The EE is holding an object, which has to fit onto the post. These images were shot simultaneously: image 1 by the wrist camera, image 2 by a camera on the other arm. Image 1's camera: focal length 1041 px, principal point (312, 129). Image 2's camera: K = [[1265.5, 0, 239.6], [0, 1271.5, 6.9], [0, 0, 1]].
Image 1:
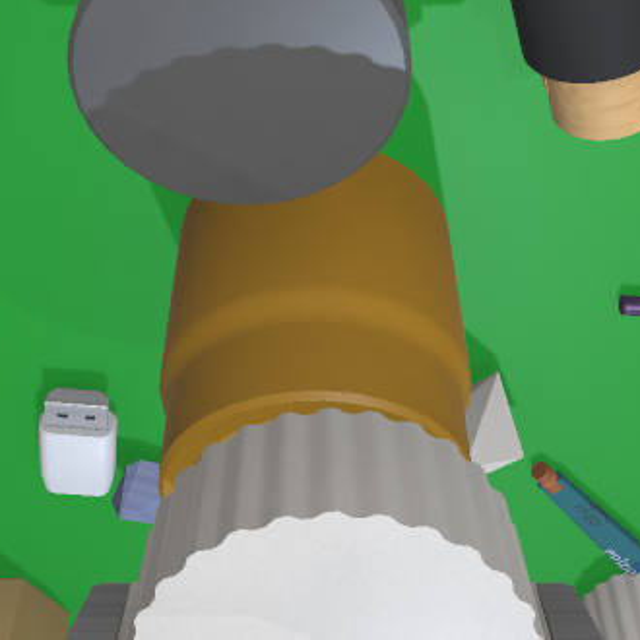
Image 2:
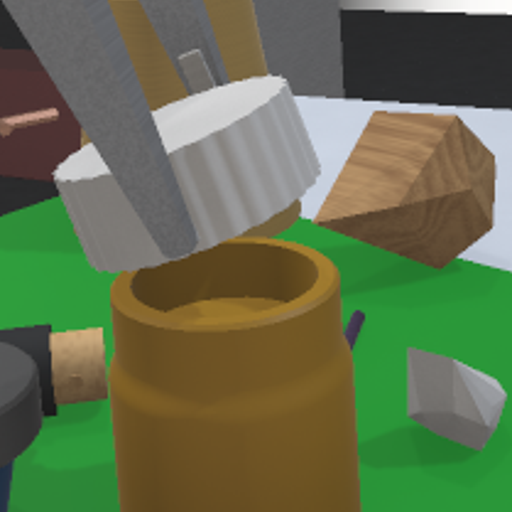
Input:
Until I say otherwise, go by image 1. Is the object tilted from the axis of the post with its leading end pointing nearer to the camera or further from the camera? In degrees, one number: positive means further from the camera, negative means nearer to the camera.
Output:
18
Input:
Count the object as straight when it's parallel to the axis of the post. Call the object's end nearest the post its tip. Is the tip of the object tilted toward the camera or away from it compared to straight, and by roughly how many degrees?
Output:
Away from the camera, 18°
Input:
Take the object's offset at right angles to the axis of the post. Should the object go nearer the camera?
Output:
No
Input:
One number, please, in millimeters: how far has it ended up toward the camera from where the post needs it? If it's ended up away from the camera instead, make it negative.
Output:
+3.8 mm
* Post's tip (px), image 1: (315, 496)
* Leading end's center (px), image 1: (332, 566)
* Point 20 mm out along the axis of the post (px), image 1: (316, 618)
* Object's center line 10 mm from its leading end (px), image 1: (333, 619)
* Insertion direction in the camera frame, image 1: [0.00, -0.62, 0.79]
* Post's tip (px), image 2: (224, 277)
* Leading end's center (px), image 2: (205, 212)
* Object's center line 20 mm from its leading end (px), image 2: (171, 129)
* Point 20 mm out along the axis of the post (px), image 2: (218, 190)
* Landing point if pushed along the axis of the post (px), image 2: (209, 272)
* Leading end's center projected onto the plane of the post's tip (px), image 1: (330, 482)
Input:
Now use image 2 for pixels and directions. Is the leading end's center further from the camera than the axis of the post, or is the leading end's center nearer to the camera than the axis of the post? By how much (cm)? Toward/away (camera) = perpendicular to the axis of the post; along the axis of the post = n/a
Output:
Further, 0.32 cm
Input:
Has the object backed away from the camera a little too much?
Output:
Yes
